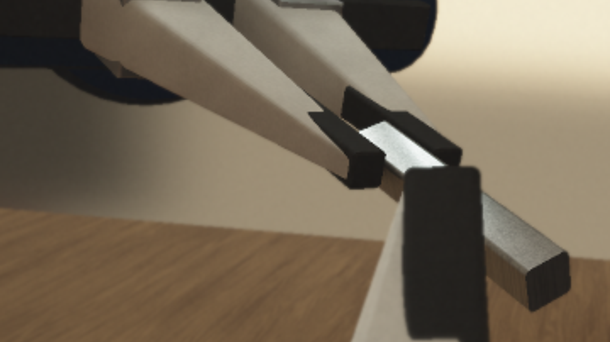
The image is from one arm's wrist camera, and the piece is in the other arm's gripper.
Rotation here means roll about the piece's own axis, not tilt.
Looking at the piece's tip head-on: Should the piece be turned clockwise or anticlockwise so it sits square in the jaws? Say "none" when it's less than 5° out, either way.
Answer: Clockwise
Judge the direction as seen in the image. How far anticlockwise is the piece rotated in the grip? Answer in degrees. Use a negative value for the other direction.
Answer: 22
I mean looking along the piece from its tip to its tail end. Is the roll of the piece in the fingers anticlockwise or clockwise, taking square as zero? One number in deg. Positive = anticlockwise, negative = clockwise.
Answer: 22
